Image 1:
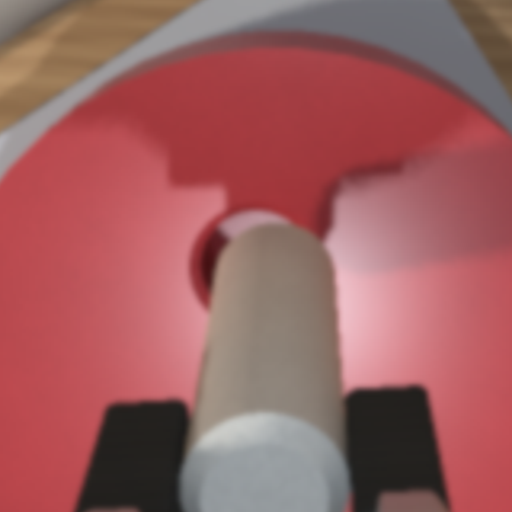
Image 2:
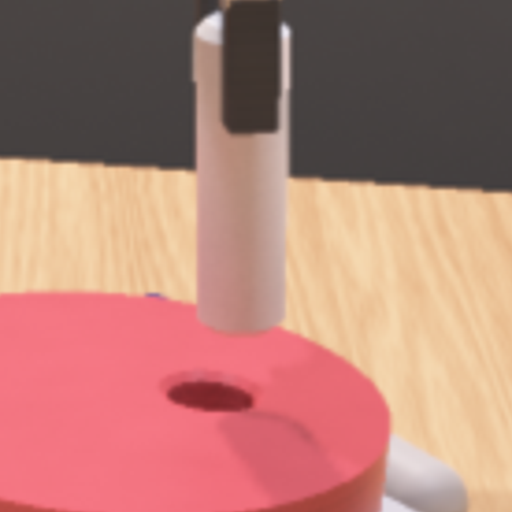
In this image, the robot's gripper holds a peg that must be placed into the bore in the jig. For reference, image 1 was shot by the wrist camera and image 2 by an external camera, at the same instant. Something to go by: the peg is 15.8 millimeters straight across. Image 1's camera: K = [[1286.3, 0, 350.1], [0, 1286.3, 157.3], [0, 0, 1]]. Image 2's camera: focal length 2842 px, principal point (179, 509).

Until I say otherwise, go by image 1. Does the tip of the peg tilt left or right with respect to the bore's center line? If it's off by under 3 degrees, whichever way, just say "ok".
ok
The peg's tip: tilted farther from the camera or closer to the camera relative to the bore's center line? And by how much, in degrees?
5 degrees closer
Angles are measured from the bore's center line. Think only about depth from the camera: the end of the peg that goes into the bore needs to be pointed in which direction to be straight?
Away from the camera
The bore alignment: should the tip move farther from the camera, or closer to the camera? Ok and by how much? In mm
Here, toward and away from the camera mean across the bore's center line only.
4.0 mm farther
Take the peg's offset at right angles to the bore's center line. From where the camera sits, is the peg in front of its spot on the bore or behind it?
in front
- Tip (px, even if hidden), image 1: (276, 273)
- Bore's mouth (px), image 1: (255, 268)
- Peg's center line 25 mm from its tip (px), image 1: (272, 355)
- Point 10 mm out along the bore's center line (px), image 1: (252, 289)
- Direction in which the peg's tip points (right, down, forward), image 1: [-0.04, -0.29, 0.96]
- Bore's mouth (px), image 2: (211, 390)
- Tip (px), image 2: (240, 325)
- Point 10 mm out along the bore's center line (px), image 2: (216, 339)
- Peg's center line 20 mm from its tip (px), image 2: (241, 219)
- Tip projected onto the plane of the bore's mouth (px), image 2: (233, 398)
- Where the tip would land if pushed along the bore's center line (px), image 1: (279, 244)
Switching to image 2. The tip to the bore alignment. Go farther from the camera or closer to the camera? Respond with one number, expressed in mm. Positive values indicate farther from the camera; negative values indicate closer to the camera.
2.8
